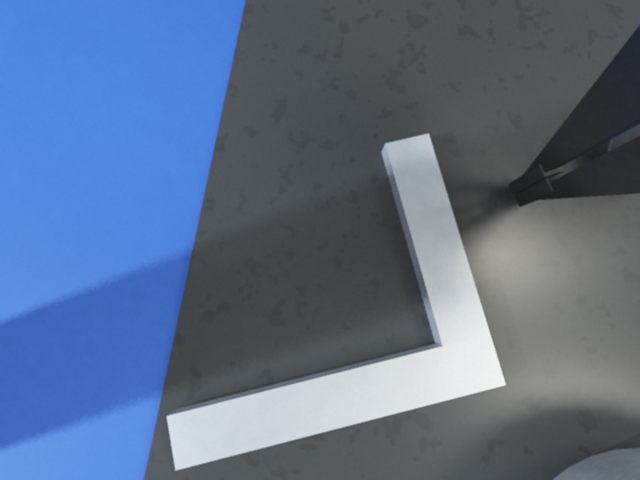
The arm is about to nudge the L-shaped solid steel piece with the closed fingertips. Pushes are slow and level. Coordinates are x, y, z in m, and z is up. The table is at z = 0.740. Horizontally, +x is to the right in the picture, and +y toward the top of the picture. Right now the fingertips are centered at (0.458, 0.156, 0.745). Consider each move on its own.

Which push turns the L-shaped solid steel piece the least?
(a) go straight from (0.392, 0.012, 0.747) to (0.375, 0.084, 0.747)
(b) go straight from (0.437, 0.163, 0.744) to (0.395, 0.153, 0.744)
(a)

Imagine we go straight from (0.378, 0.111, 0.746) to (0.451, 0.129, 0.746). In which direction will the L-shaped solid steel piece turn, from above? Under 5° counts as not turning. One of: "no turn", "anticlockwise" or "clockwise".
clockwise

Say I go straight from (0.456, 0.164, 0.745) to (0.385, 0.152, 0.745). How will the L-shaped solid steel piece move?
It slides, and turns counterclockwise by about 15° (seen from above).

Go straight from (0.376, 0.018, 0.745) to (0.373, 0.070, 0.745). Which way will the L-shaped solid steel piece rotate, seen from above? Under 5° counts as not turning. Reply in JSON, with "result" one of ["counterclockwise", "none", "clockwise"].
{"result": "none"}

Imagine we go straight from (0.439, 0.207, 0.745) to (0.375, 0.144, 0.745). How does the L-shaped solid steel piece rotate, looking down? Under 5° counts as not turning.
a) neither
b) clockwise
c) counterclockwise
c

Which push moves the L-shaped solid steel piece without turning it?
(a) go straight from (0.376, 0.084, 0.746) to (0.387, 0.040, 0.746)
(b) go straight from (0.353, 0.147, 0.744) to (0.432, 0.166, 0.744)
(a)

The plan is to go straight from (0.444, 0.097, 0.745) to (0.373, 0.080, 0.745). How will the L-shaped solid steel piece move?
It slides along with almost no turn.

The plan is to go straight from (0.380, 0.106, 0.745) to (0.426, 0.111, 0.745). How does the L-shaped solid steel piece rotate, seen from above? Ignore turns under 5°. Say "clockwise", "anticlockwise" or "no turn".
clockwise

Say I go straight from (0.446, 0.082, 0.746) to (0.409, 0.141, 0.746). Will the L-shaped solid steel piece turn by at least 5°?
Yes

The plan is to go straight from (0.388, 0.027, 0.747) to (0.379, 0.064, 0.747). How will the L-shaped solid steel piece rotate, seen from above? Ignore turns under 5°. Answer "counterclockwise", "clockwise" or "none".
none

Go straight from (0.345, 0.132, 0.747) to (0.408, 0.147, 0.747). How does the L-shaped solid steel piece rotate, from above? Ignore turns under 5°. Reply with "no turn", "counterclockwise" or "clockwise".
clockwise
